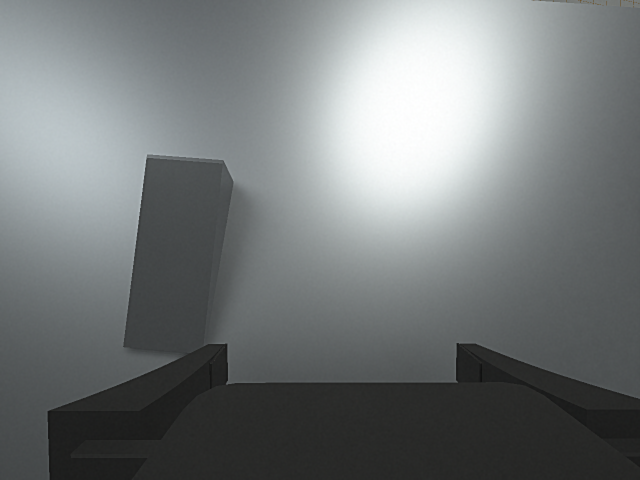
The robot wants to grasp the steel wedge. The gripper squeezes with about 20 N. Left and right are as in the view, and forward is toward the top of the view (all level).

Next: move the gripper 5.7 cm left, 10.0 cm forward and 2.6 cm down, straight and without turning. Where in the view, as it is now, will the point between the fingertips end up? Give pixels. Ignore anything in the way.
[236, 175]

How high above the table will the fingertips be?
0.6 cm

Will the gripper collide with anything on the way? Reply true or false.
true
